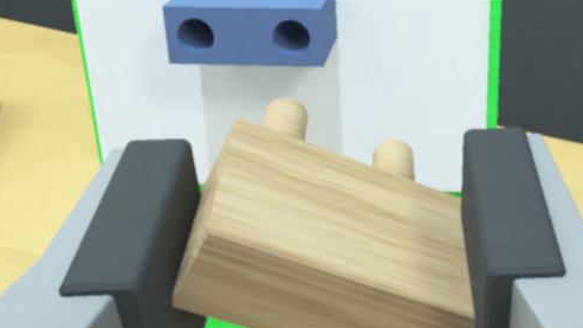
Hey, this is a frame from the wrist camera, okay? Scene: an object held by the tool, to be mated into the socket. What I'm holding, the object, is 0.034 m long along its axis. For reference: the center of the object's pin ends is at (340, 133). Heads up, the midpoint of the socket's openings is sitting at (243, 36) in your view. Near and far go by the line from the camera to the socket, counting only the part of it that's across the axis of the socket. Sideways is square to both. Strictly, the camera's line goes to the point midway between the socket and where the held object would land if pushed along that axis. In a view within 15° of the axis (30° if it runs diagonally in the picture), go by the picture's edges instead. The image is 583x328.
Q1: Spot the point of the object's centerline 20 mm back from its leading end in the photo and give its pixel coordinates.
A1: (334, 227)
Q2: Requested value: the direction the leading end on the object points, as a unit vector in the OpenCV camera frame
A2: [-0.04, -0.48, 0.87]
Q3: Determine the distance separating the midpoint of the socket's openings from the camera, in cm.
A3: 13.9 cm
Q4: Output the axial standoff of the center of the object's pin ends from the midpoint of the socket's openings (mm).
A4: 23.8
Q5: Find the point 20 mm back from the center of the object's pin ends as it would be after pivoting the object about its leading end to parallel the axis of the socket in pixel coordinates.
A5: (316, 207)
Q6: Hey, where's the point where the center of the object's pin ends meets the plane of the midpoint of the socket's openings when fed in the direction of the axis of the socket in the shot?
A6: (361, 71)
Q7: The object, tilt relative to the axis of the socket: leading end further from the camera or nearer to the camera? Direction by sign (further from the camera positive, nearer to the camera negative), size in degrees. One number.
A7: -5
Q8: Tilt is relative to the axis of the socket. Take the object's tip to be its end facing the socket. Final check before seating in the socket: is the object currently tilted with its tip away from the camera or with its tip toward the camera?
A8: It is tilted with its tip 5° toward the camera.
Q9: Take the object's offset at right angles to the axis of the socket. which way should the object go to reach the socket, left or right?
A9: left
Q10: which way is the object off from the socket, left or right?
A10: right
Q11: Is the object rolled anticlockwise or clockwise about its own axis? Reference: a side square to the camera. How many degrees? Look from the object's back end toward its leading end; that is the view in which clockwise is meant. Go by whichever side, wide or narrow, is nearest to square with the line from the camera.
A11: 21° clockwise
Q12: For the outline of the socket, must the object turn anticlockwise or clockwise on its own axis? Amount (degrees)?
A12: 28° anticlockwise
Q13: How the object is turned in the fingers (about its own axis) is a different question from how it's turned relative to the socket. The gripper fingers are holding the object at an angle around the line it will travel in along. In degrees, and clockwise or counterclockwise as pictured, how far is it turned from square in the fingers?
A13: 28 degrees, clockwise
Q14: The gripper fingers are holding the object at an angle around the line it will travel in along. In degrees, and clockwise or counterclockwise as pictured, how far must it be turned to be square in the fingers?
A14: 28 degrees, counterclockwise
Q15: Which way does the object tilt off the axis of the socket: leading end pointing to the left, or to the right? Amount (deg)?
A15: 10° left
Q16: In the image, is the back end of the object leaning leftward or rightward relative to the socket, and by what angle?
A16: Rightward, 10°
